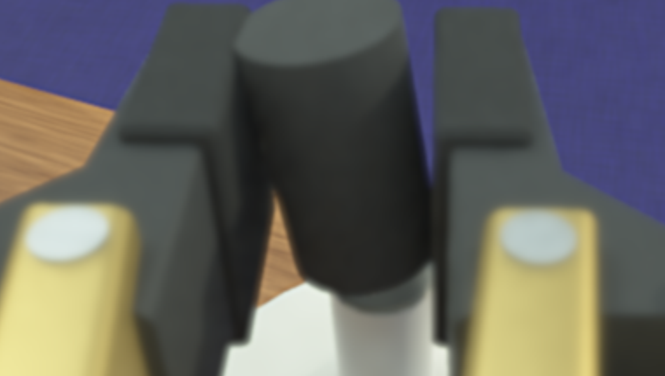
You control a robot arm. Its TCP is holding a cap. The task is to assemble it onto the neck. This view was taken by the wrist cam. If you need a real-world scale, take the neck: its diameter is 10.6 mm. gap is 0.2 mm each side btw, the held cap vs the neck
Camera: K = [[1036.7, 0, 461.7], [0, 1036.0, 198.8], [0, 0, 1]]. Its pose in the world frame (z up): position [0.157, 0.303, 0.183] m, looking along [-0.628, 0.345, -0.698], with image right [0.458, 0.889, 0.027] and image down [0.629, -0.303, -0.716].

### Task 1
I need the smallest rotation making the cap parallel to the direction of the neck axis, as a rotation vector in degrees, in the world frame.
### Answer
[-4, 12, 0]

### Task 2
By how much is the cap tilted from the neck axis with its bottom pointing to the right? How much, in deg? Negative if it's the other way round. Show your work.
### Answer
Bottom at [367, 249]
20 mm back along its center line: [325, 59]
If it were straight, that would be at [358, 78]
The difference has a component of 33.0 px to the left
At about 12.49 px/mm, that's 33.0 / 12.49 = 2.6 mm
Its tail end leans asin(2.6 / 20) = 7° that way, so its bottom points to the right
Final answer: 7

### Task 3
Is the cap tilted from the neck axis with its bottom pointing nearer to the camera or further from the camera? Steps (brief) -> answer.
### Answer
Bottom at [367, 249]
20 mm back along its center line: [325, 59]
If it were straight, that would be at [358, 78]
The difference has a component of 24.7 px further from the camera
At about 7.54 px/mm, that's 24.7 / 7.54 = 3.3 mm
Its tail end leans asin(3.3 / 20) = 9° that way, so its bottom points nearer to the camera
Final answer: Nearer

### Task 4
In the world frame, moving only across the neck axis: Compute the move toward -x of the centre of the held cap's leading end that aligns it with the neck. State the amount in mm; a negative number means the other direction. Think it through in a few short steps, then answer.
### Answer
Move to the right ≈ 1.2 mm, along [0.37, 0.93, 0.00]
Move further from the camera ≈ 1.7 mm, along [-0.93, 0.37, 0.00]
x: 1.2 × 0.37 + 1.7 × -0.93 = -1.1 mm
Final answer: 1.1

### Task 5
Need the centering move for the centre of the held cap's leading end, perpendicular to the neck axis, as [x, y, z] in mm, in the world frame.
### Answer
[-1.1, 1.8, 0.0]

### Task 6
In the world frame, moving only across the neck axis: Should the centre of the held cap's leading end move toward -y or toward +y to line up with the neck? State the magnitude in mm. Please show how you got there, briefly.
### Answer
Move to the right ≈ 1.2 mm, along [0.37, 0.93, 0.00]
Move further from the camera ≈ 1.7 mm, along [-0.93, 0.37, 0.00]
y: 1.2 × 0.93 + 1.7 × 0.37 = 1.7 mm
Final answer: +y, 1.7 mm

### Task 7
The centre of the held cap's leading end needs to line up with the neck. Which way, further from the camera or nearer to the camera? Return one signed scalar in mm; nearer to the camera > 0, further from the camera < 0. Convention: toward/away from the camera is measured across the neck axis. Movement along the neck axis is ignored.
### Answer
-1.7

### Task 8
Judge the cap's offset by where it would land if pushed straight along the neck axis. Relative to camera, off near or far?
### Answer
Near

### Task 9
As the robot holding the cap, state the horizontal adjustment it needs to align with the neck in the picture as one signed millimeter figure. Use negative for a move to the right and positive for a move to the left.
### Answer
-1.2 mm
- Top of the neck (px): [382, 272]
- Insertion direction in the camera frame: [-0.03, 0.72, 0.70]
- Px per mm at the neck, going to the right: 10.3
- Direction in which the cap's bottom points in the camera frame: [0.12, 0.81, 0.58]
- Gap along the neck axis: 5.2 mm
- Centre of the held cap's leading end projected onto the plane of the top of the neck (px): [369, 286]
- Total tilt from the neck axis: 12°
